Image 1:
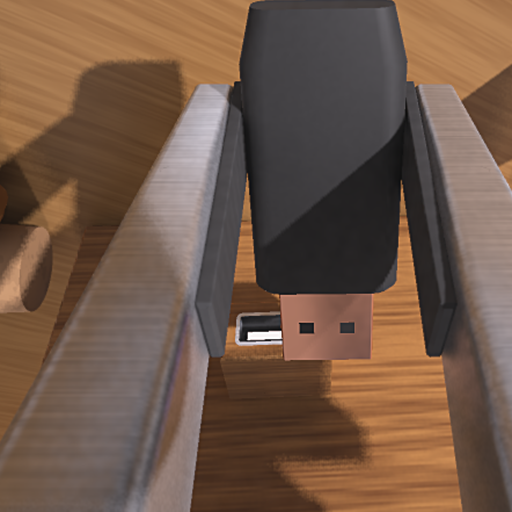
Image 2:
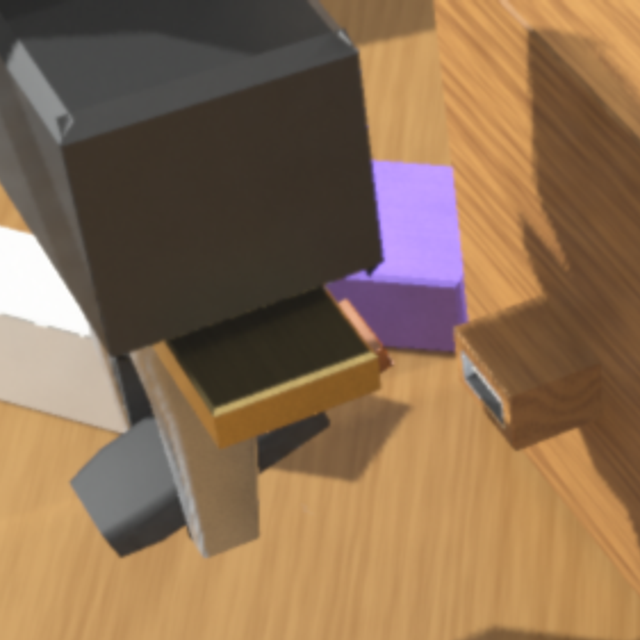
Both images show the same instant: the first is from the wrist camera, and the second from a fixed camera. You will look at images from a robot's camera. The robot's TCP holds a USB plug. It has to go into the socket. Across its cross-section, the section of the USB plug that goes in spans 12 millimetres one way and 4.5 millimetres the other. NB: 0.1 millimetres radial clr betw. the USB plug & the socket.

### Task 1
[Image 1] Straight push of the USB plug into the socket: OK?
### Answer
Not yet. Tilt the USB plug's tail end 19.1° toward the camera, pivoting on its leading end. Twist it 2.4° counterclockwise, as seen from its tail end. Shift the USB plug 7.5 mm left and 11.1 mm away from the camera. Then slide it straight in.
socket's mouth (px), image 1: (276, 327)
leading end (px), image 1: (327, 349)
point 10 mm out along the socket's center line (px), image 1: (272, 294)
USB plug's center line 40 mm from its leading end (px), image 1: (323, 65)
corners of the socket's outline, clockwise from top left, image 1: (240, 316), (312, 313), (313, 339), (238, 342)
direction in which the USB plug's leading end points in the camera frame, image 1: [0.02, 0.90, 0.43]
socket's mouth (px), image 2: (483, 389)
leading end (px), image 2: (370, 331)
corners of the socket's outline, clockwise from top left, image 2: (462, 353), (501, 401), (503, 426), (465, 378)
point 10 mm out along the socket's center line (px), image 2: (420, 413)
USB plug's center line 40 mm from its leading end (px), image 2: (134, 492)
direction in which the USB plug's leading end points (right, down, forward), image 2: [0.80, -0.58, 0.13]
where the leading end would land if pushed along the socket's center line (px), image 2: (452, 301)
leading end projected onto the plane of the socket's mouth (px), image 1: (326, 389)

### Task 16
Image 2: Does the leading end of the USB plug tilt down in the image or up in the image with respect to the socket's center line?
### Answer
up

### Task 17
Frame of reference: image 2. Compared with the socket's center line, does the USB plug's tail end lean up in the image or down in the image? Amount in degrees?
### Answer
down, 14.2°
